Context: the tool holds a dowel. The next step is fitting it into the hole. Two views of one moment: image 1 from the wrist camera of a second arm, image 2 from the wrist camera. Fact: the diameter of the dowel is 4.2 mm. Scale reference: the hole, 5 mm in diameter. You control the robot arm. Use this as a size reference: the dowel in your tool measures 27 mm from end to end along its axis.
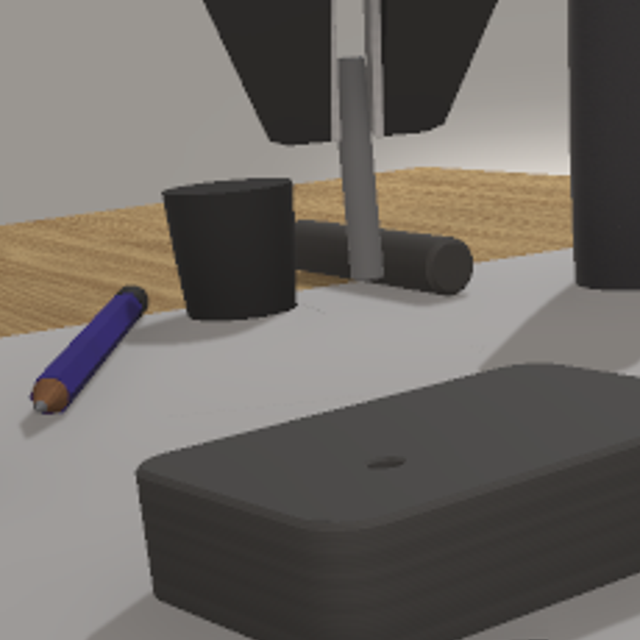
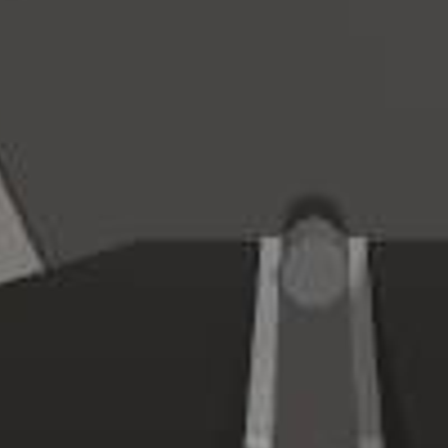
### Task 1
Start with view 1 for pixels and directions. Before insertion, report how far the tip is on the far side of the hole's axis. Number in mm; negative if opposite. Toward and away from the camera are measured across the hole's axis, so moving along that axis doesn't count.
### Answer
0

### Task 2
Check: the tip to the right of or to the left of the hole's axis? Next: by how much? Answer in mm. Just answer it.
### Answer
0 mm

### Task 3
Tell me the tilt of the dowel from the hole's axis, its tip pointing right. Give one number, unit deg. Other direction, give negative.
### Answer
0

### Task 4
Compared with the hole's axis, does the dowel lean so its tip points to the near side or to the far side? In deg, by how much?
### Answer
0°

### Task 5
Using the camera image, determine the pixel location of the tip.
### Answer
[367, 278]

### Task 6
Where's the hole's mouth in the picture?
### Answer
[384, 462]

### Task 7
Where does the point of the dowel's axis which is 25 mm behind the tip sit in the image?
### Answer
[348, 70]

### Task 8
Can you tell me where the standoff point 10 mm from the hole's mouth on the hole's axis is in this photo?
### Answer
[377, 388]

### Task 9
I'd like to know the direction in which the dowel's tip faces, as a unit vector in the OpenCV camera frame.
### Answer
[0.08, 0.92, 0.37]

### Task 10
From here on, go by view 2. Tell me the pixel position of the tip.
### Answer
[313, 246]

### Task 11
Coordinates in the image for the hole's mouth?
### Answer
[313, 227]

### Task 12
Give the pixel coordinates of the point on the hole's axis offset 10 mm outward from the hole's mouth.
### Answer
[313, 233]

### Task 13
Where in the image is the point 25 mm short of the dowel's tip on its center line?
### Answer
[313, 273]

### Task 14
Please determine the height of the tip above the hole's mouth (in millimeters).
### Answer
24 mm

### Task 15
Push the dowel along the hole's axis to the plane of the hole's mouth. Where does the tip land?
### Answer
[313, 228]

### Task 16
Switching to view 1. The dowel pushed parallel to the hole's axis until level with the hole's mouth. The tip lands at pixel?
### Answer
[385, 462]
